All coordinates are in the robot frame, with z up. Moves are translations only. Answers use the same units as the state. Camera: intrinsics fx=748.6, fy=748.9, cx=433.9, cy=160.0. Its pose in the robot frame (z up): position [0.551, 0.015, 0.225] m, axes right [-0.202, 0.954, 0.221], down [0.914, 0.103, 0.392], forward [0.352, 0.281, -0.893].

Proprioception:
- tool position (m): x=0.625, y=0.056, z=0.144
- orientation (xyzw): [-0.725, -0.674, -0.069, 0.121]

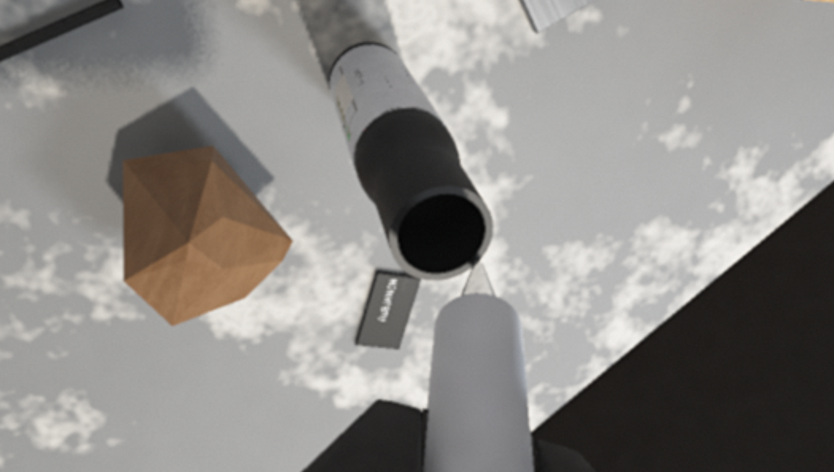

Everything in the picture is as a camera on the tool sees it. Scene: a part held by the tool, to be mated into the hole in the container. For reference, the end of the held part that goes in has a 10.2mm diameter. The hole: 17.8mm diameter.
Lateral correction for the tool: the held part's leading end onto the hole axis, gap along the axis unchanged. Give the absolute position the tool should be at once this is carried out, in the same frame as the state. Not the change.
x=0.619, y=0.047, z=0.144
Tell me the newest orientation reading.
[-0.725, -0.674, -0.069, 0.121]
